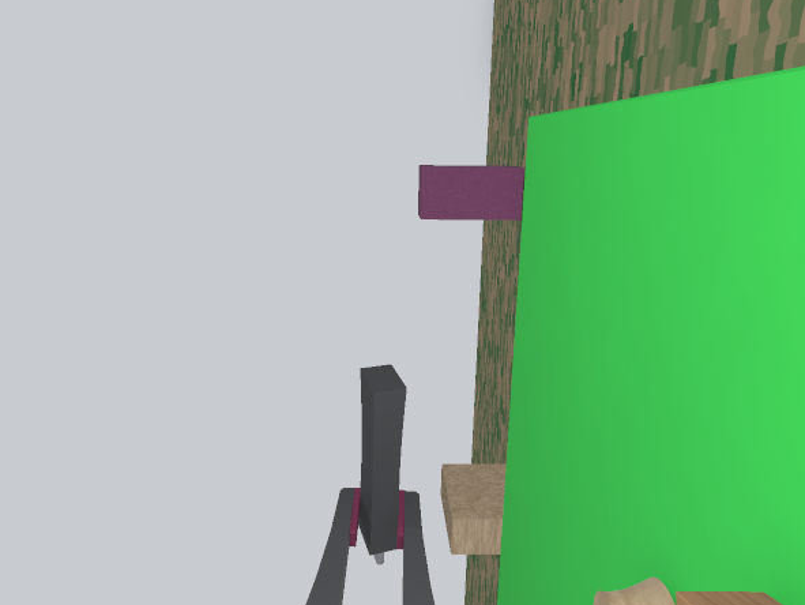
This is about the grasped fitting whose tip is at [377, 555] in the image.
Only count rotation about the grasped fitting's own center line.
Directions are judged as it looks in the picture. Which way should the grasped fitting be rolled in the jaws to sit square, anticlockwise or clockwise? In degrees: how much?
clockwise, 20°

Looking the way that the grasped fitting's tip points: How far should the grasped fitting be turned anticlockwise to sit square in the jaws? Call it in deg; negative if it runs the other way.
-20

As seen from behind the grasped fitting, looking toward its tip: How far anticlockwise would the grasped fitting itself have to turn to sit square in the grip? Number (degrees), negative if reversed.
-20
